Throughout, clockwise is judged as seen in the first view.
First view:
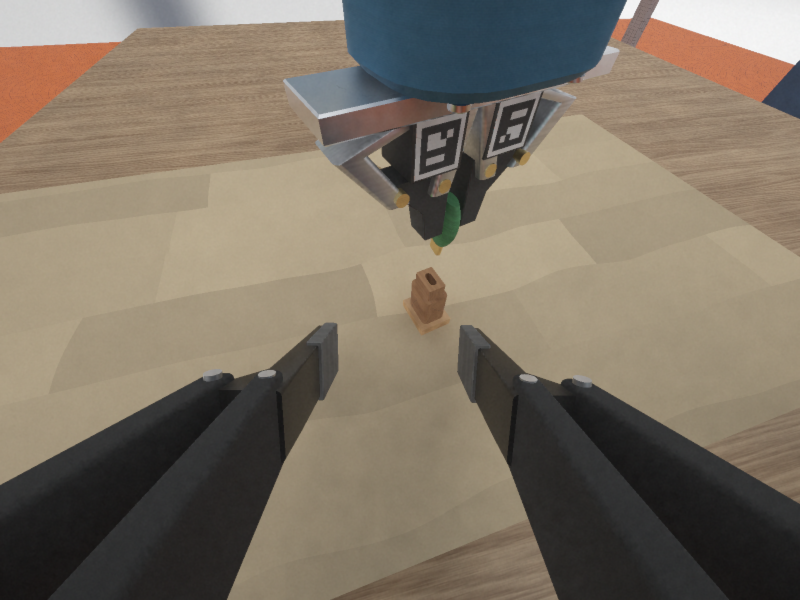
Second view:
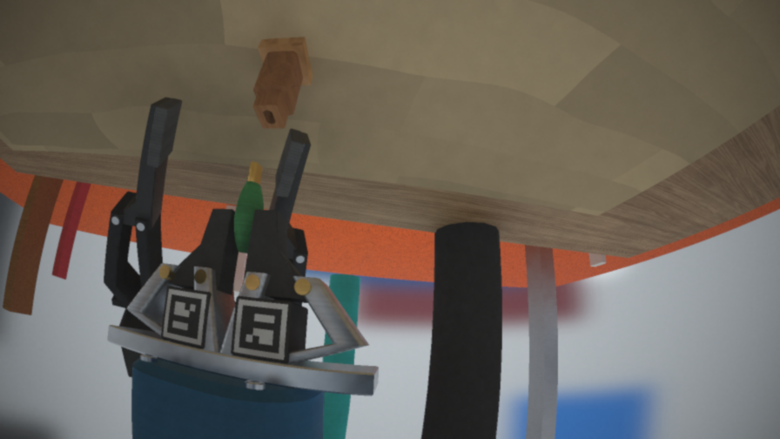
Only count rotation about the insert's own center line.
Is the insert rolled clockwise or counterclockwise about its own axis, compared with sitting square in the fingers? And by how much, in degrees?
3° clockwise
